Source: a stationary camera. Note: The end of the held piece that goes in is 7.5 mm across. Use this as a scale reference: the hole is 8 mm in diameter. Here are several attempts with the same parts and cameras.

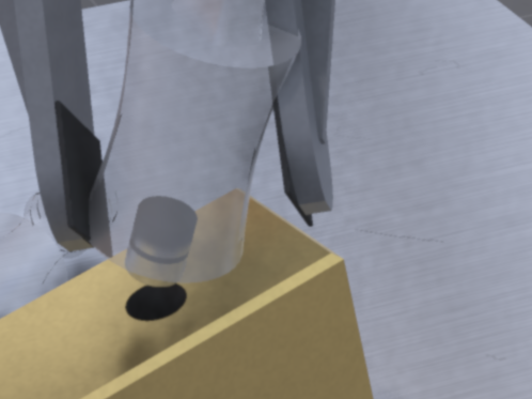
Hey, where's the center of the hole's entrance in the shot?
(156, 301)

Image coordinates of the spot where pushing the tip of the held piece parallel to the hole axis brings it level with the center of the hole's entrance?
(163, 304)

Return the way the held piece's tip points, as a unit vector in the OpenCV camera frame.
[-0.24, 0.82, 0.52]

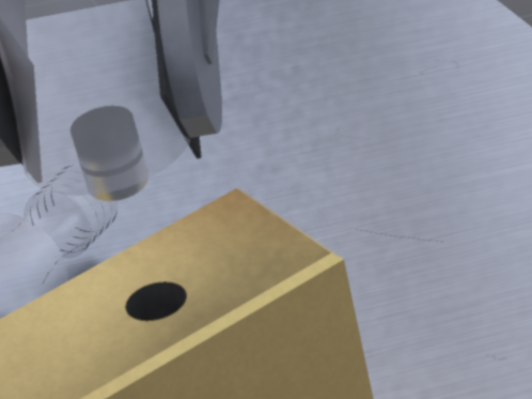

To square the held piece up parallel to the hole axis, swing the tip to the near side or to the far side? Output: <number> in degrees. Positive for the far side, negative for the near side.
0

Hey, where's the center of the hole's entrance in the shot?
(156, 301)

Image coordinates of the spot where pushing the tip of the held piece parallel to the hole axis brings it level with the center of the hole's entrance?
(160, 329)

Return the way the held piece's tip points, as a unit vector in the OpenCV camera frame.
[0.19, 0.81, 0.55]

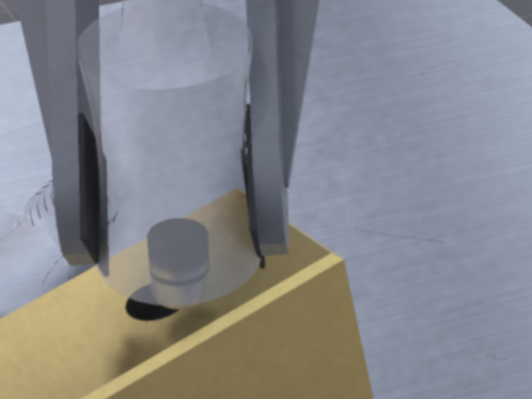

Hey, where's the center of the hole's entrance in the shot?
(156, 301)

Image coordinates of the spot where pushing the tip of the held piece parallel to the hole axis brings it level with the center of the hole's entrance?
(185, 308)

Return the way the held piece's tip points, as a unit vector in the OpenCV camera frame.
[0.02, 0.83, 0.56]

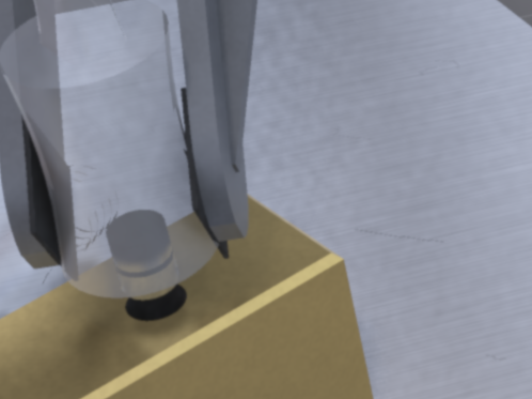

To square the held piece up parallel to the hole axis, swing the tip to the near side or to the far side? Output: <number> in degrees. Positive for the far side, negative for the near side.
0

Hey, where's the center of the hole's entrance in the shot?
(156, 301)

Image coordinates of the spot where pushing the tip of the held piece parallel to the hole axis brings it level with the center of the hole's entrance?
(156, 301)

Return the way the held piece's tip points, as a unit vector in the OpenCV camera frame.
[0.18, 0.81, 0.56]

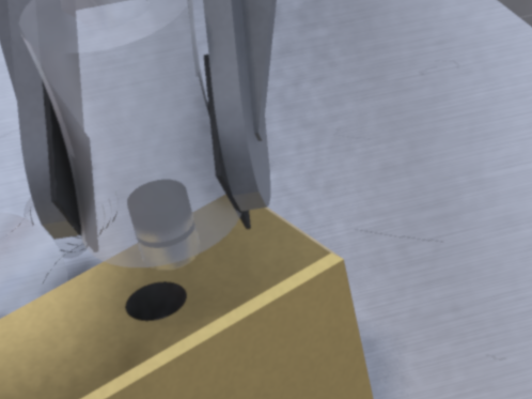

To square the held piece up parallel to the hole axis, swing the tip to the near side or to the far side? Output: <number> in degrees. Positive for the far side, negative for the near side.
0

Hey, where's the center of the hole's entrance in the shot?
(156, 301)

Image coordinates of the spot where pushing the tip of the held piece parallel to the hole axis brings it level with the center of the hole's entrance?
(184, 298)

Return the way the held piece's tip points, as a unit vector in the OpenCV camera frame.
[0.18, 0.81, 0.56]

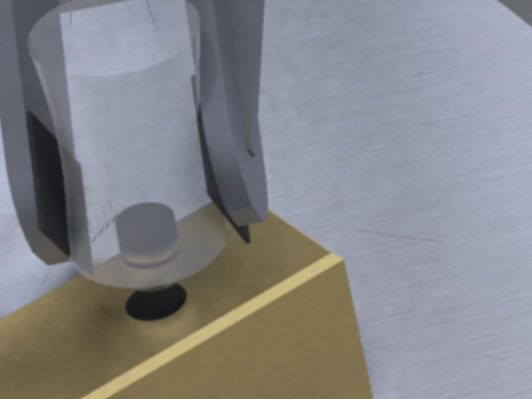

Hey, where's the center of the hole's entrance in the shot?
(156, 301)

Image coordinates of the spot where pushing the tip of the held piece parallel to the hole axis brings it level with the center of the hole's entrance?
(158, 290)

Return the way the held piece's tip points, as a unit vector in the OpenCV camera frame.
[0.09, 0.82, 0.56]

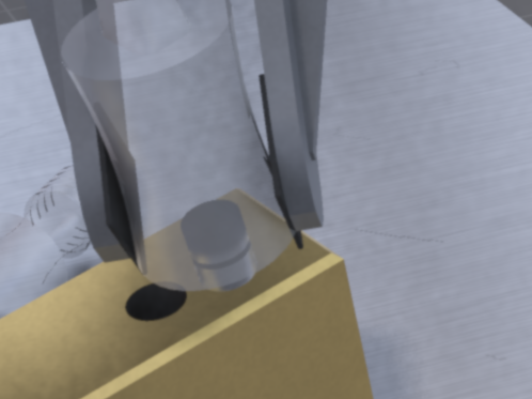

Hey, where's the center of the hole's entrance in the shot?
(156, 301)

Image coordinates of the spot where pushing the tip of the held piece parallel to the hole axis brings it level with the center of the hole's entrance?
(236, 305)

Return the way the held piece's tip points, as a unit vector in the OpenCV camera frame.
[0.25, 0.80, 0.55]

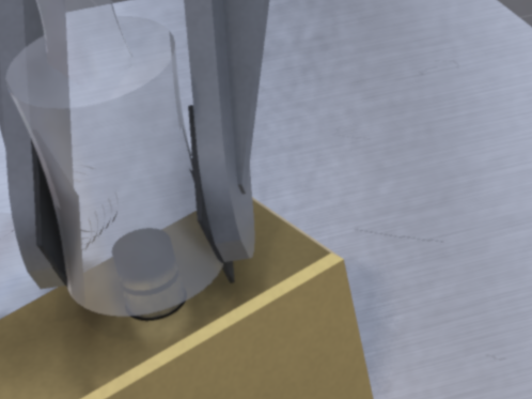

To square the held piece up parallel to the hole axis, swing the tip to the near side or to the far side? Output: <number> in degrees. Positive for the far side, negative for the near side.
0

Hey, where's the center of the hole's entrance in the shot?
(156, 301)

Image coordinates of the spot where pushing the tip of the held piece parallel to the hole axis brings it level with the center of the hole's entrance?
(156, 301)

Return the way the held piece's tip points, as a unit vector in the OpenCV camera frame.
[0.18, 0.81, 0.55]
